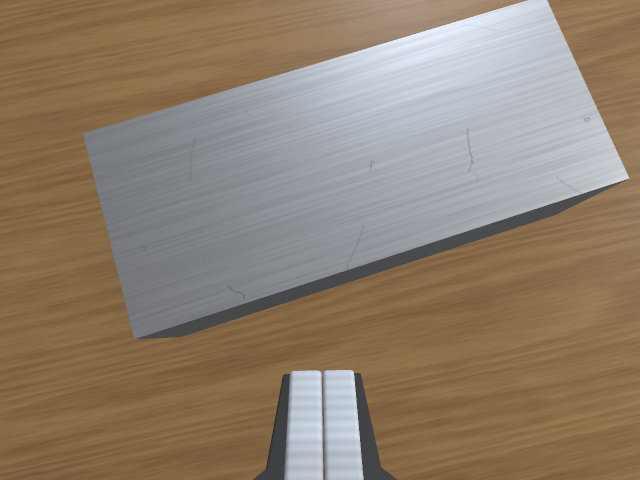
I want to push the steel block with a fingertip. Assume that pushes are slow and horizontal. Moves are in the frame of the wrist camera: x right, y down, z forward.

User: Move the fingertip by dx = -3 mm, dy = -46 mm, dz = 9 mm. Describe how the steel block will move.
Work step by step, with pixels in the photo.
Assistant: The push goes from (322, 394) to (310, 201).
In the photo, it goes mostly up.
The center of mass is at (349, 179).
The push's line passes left of the center of mass.
Pushing up, left of the center of mass, turns it clockwise.
Answer: It slides, and turns clockwise by about 20° (seen from above).
